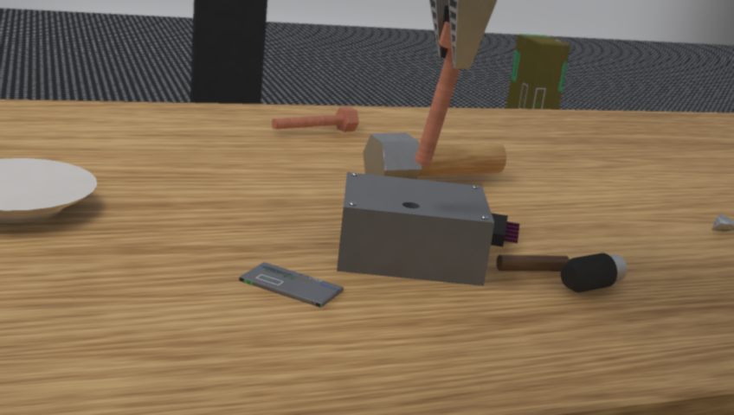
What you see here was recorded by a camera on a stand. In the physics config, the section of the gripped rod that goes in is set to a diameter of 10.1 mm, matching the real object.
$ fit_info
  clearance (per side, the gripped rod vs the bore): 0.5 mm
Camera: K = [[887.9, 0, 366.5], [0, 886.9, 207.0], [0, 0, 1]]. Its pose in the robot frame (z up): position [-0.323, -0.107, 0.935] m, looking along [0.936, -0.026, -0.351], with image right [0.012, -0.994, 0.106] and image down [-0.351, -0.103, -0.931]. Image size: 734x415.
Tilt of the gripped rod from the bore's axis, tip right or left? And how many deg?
left, 9°
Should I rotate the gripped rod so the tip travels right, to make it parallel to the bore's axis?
yes
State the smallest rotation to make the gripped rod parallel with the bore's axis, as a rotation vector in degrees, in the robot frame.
[-9, -2, 0]
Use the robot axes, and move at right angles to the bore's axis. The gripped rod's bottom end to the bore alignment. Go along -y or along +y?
+y
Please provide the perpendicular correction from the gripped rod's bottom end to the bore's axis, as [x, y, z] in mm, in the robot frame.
[1.8, 3.3, 0.0]
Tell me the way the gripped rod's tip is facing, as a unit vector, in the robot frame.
[-0.03, 0.16, -0.99]
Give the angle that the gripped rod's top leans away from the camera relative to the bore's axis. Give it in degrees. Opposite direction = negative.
2
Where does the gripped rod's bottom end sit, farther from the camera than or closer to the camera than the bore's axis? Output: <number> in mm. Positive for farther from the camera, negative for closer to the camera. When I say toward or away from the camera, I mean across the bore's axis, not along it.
-2
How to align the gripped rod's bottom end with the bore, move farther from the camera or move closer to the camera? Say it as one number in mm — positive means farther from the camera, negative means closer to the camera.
2
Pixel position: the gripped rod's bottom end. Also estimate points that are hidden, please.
(422, 163)
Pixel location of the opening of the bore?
(410, 205)
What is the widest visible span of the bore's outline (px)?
18 px
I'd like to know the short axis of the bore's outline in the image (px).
6 px
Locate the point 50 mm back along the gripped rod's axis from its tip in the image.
(446, 84)
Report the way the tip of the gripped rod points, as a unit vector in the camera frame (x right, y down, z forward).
[-0.26, 0.91, 0.32]
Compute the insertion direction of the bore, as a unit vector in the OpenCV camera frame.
[-0.11, 0.93, 0.35]
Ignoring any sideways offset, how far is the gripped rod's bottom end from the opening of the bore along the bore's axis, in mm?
29 mm
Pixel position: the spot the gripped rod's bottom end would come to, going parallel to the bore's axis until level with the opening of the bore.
(416, 206)
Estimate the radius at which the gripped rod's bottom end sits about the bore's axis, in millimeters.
4 mm
